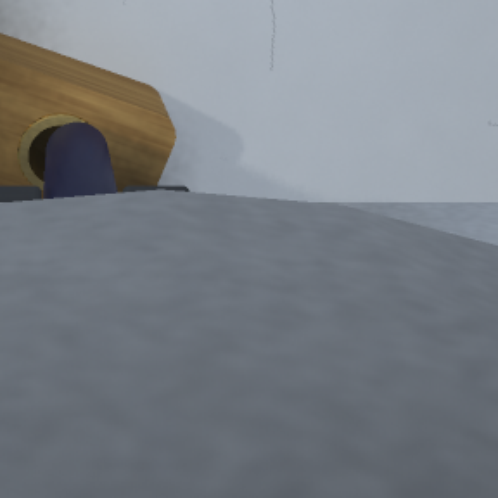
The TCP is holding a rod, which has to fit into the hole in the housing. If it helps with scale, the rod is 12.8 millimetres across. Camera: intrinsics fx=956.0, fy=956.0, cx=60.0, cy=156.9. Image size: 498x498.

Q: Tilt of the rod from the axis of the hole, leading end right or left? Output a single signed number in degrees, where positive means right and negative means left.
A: 1

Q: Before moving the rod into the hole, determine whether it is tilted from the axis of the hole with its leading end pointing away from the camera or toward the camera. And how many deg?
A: 6° away

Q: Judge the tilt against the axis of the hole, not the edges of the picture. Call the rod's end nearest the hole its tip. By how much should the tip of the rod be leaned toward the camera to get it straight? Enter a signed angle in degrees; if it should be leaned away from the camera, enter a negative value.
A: 6°

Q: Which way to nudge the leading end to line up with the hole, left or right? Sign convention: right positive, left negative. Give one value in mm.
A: -3.5

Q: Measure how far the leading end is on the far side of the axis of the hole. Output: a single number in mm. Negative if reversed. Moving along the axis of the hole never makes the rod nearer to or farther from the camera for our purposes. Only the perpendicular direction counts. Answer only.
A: -0.9
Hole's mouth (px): [60, 156]
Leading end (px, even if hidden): [77, 151]
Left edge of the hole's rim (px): [28, 158]
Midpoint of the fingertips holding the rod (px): [81, 207]
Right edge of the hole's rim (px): [92, 153]
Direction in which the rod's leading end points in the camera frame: [0.00, -0.24, 0.97]
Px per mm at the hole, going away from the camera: 4.6
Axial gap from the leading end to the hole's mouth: 0.7 mm
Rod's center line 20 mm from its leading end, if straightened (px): [81, 187]
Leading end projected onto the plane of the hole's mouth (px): [76, 150]
